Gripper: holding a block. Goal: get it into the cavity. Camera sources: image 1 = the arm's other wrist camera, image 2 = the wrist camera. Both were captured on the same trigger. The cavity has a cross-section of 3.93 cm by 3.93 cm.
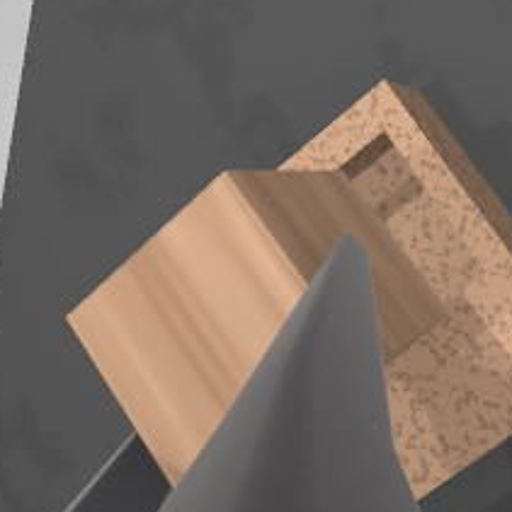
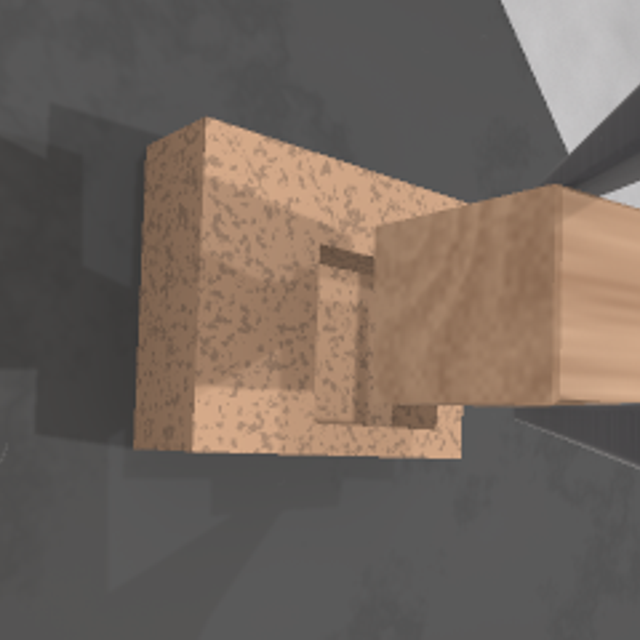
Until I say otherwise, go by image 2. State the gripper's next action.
Roll the block 3 deg clockwise, as seen from its back end. Shift the block 3 mm down in the image and 6 mm away from the camera. Then push it straight in.

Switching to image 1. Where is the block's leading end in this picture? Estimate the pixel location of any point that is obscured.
(332, 294)

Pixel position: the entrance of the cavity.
(367, 251)

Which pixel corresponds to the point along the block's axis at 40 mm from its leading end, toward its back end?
(220, 336)

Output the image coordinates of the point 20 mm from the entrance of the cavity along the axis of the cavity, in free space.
(328, 260)

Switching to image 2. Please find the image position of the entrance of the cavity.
(381, 342)

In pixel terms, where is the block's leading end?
(433, 322)

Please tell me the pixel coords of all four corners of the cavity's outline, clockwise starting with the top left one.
(319, 243), (441, 273), (436, 430), (313, 423)

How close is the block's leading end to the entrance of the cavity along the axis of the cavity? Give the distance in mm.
22 mm

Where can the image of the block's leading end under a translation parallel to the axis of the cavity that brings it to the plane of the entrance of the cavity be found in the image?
(362, 330)

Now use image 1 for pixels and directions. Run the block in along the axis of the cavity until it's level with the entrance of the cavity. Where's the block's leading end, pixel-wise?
(376, 280)

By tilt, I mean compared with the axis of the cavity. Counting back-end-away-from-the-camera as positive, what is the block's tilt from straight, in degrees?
-2 degrees

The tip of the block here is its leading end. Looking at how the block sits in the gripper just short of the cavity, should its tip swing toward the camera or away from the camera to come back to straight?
Its tip should swing 2° toward the camera.
